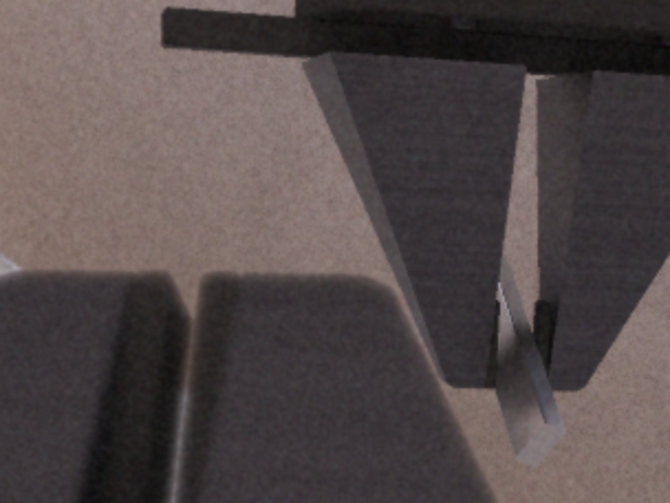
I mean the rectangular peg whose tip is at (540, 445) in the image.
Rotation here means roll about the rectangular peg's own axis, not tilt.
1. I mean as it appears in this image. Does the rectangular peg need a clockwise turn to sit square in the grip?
no
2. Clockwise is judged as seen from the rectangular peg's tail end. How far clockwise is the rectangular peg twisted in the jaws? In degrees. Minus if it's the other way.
-25
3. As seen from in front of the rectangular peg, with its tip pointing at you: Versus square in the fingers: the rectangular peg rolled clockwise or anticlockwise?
clockwise
